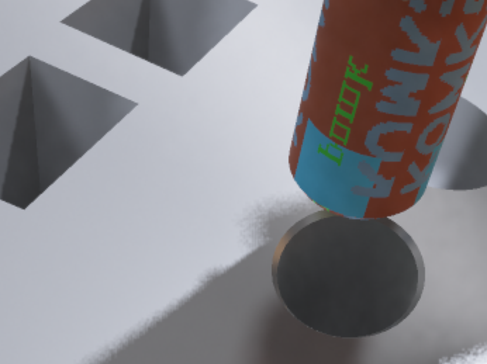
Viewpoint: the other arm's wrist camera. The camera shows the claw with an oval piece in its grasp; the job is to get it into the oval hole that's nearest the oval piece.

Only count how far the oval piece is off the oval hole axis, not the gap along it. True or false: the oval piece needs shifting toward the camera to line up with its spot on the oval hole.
True
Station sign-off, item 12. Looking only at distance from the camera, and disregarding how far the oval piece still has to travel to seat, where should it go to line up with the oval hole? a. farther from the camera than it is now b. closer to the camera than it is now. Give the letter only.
b
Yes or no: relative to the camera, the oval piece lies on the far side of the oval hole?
Yes
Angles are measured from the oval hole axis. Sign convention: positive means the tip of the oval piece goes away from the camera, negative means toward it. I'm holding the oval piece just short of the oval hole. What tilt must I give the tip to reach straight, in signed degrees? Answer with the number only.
5
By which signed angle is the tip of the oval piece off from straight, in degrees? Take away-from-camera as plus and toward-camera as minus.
-5°
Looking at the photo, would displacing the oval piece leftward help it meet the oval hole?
No
